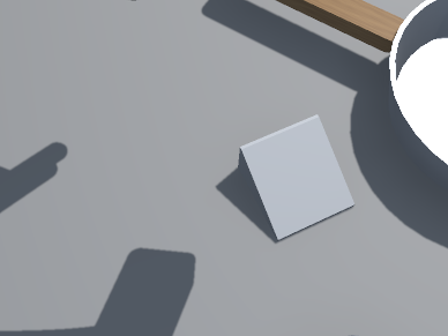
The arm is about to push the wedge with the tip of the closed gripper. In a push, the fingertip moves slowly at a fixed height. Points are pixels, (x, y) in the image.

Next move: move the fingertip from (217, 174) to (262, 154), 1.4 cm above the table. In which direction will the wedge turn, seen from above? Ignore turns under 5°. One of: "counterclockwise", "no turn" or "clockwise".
clockwise

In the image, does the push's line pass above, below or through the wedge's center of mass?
Above it

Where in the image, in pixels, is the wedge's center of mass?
(291, 169)

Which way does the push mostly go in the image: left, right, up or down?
right
